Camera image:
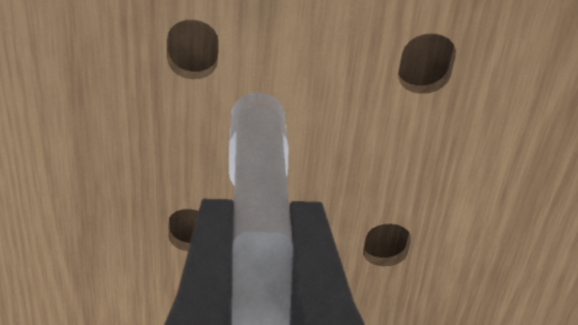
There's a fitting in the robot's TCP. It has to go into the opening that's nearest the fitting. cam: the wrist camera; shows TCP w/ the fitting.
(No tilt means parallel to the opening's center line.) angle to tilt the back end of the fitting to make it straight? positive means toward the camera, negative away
-14°
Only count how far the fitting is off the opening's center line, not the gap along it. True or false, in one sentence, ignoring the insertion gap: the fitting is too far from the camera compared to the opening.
True, it is too far from the camera.
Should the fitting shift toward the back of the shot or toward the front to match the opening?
Toward the front
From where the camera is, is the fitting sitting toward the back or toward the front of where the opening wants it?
back
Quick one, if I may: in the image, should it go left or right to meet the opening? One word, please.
left
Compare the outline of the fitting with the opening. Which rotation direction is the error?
Counterclockwise
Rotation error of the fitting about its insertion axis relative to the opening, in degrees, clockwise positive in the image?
-2
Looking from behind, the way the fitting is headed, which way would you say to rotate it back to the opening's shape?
Clockwise.
